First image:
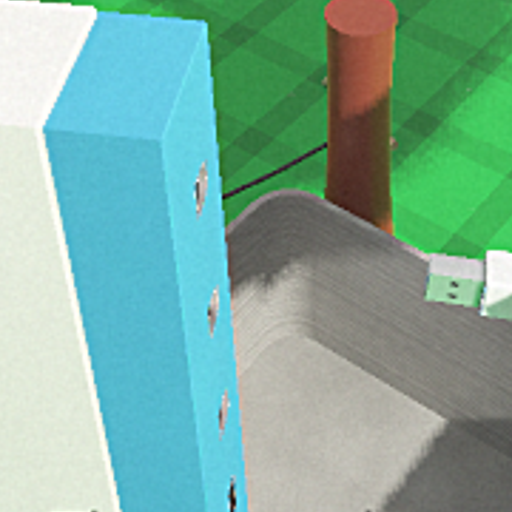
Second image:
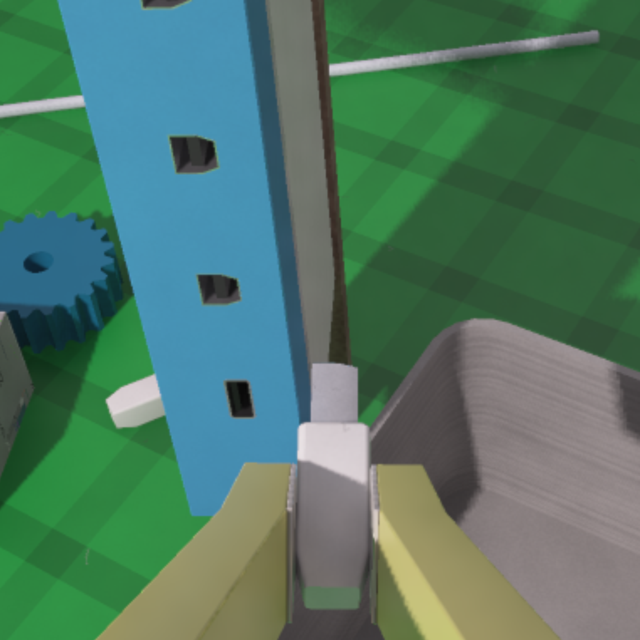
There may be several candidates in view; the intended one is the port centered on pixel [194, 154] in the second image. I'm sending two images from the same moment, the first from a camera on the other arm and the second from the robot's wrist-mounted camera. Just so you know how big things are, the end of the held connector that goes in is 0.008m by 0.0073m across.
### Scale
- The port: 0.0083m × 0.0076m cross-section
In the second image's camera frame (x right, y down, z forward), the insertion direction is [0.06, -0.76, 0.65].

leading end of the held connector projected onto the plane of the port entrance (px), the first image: (244, 253)
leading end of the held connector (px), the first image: (427, 274)
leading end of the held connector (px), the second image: (334, 376)
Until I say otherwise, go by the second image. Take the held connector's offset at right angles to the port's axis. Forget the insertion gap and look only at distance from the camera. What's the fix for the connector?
Move it toward the camera.
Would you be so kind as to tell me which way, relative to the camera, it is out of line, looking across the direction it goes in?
Away from the camera
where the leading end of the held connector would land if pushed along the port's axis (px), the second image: (347, 208)
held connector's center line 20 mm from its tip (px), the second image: (333, 483)
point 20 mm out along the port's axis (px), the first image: (313, 321)
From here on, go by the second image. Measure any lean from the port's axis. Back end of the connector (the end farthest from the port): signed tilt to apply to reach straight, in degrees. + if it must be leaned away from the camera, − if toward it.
-5°
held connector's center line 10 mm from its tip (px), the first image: (473, 280)
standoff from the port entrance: 40.4 mm
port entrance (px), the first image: (213, 309)
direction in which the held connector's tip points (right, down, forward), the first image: [-0.99, -0.14, 0.01]
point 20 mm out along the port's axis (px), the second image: (179, 232)
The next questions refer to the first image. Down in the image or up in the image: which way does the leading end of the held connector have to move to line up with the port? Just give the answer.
down
